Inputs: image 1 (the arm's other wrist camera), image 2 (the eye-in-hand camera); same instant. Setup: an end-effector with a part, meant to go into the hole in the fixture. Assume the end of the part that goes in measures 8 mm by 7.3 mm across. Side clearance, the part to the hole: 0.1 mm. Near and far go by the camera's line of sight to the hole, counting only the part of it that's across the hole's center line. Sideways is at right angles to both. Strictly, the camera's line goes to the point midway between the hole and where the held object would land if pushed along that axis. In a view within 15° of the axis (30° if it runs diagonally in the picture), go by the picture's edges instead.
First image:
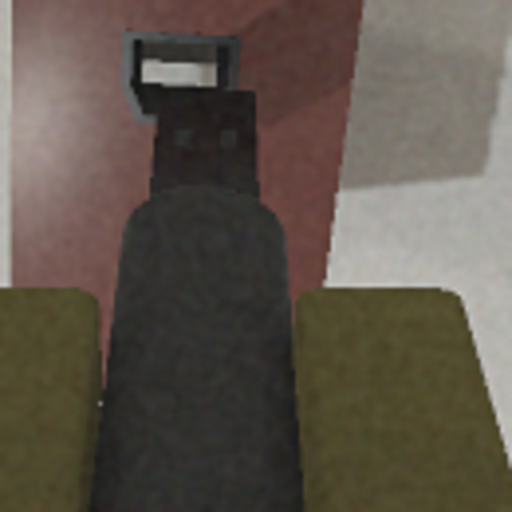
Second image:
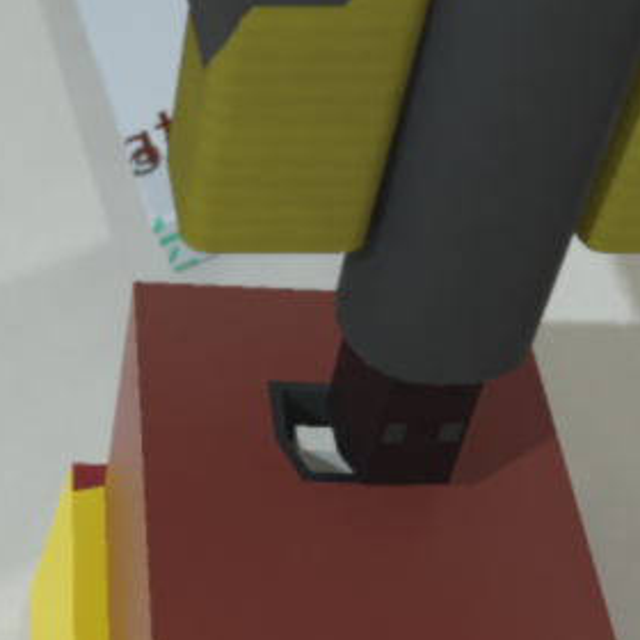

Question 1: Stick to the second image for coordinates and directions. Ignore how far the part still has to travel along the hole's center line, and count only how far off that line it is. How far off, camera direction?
1.7 mm too close to the camera.
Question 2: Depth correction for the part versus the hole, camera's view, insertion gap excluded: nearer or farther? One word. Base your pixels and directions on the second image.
farther
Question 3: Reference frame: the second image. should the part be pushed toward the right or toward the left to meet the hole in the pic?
toward the left
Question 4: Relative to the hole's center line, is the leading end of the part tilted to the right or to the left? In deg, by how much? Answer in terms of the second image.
1° right
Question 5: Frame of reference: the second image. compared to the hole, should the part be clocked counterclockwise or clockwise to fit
clockwise
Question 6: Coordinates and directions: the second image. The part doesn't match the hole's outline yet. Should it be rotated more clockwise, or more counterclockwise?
It should be rotated more clockwise.
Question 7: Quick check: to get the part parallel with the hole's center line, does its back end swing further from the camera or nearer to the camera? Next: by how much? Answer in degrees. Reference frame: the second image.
2° further
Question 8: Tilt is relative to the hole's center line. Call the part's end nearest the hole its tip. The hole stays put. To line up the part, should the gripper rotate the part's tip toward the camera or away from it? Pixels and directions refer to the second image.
Rotate the tip 2° toward the camera.
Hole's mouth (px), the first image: x=179, y=79
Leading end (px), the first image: x=206, y=124
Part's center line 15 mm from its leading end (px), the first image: x=203, y=276
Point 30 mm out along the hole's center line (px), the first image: x=170, y=420
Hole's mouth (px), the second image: x=345, y=432
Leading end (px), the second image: x=393, y=444
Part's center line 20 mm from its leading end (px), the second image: x=459, y=230
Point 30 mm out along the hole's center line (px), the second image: x=447, y=84
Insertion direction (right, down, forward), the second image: [0.00, 0.70, 0.71]
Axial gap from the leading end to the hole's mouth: 2.0 mm
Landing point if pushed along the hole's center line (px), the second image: x=387, y=464
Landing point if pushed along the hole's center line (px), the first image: x=206, y=108
